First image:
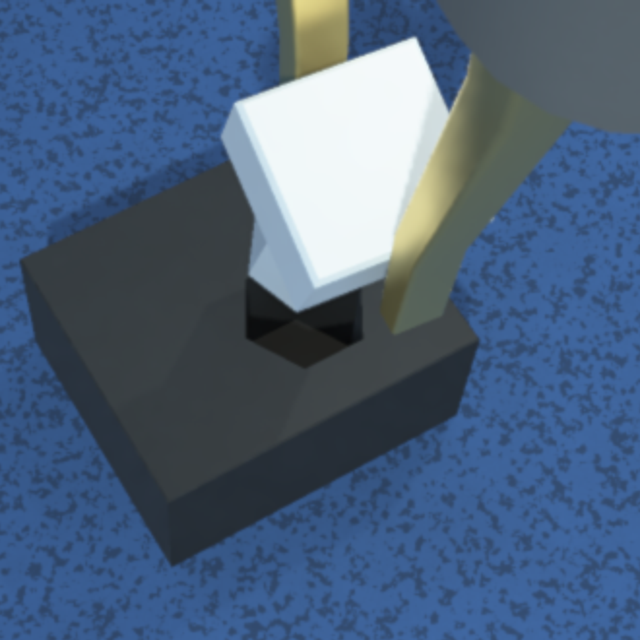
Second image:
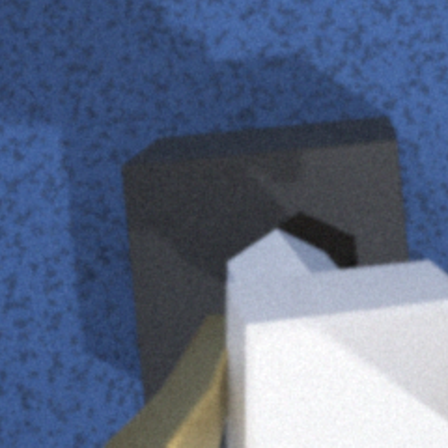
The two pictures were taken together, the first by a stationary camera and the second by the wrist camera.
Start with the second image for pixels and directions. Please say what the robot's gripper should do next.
Tilt the held part's rear end 17 degrees left and 4 degrees to the far side, pivoting on its tip. Roll it 6 degrees counterclockwise, as seen from its rear end. Move the held part 6 mm right. Then slide it straight in.
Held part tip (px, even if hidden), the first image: [301, 255]
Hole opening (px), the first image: [303, 309]
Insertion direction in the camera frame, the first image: [-0.03, 0.40, 0.92]
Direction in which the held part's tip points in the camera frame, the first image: [-0.16, 0.13, 0.98]
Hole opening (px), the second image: [305, 272]
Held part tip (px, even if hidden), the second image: [275, 284]
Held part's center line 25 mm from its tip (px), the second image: [305, 332]
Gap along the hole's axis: 12 mm
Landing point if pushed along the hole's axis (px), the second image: [280, 265]
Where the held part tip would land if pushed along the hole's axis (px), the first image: [298, 284]

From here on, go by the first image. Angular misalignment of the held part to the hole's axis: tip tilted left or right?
Left

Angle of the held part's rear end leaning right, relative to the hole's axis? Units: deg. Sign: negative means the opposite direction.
9

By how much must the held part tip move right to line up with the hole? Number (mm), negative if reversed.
2
